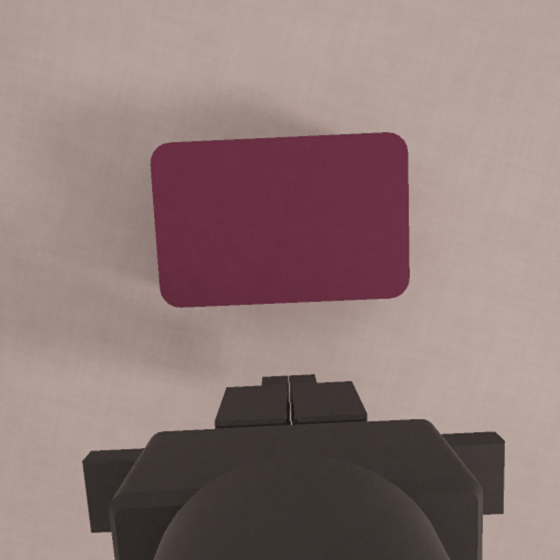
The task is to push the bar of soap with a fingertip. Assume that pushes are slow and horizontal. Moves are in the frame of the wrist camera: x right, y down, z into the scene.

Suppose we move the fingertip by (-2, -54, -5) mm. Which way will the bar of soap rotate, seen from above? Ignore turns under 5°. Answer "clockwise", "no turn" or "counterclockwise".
no turn
